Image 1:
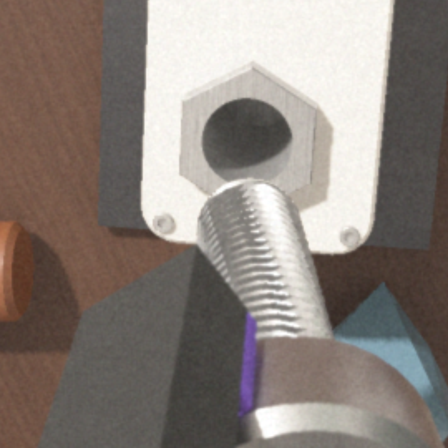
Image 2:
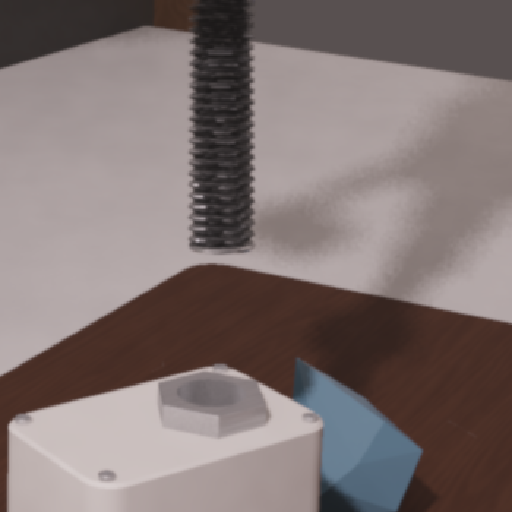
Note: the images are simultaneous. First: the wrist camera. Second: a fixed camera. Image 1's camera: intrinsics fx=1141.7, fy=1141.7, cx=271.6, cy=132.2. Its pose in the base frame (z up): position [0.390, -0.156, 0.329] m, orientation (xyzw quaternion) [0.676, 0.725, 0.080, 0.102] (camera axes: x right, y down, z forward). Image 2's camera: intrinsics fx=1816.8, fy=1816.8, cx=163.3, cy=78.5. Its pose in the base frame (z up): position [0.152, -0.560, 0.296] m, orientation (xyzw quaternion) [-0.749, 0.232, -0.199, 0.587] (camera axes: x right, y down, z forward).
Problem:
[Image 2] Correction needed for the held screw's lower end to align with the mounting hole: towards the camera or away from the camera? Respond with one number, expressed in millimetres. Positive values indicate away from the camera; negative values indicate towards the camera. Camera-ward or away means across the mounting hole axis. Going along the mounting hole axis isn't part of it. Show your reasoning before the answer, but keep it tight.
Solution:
Image 2: tip at [221, 248], mounting hole at [211, 392]
Image 1: tip at [248, 225], mounting hole at [247, 142]
Let g be the gap along the axis, d the offset away from image 2's camera, and s the offset to the right in image 2
s ≈ 1.4 mm
In image 2 it looks 41.5 mm out along the axis: 0.92 g + 0.39 d = 41.5
In image 1 it looks 3.7 mm across the axis (right is positive): 0.88 d - 0.48 s = 3.7
Solving: g = 43.0 mm, d = 5.0 mm
Answer: -5.0
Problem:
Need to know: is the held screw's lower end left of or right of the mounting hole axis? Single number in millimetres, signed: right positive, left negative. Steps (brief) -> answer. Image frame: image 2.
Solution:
Tip at [221, 248], mounting hole at [211, 392]
Gap along the axis ≈ 43.0 mm
Pushed straight in, it lands at [216, 386]
Its miss has a component of 4.8 px right
Scale that way ≈ 3.39 px/mm
Offset = 4.8 / 3.39 = 1.4 mm
Answer: 1.4
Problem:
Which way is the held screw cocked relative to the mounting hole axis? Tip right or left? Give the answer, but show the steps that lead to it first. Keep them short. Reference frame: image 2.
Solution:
Tip at [221, 248]
50 mm back along its center line: [221, 77]
If it were straight, that would be at [227, 81]
The difference has a component of 5.6 px left
At about 3.49 px/mm, that's 5.6 / 3.49 = 1.6 mm
Its rear end leans asin(1.6 / 50) = 2° that way, so its tip points right
Answer: Right
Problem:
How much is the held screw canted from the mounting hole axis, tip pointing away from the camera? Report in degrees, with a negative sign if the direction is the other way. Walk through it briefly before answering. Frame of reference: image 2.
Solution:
If it were straight, the held screw would be seen about 71° from end-on
It's seen about 79° from end-on
Its rear end leans 79 - 71 = 8° away from the camera, so its tip points towards the camera
Answer: -8
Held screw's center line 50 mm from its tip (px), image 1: [270, 359]
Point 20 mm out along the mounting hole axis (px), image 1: [241, 168]
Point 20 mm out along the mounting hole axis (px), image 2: [213, 328]
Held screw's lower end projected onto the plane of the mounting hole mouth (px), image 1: [259, 161]
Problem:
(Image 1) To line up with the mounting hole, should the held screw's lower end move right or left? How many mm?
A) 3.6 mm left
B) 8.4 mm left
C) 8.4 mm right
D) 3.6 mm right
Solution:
A
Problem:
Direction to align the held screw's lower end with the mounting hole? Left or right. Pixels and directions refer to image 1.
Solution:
Left
